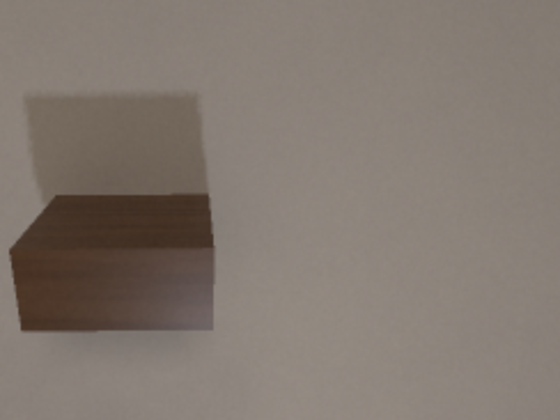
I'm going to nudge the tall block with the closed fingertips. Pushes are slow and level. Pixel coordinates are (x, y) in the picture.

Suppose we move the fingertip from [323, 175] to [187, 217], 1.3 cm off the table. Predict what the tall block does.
It slides along with almost no turn.
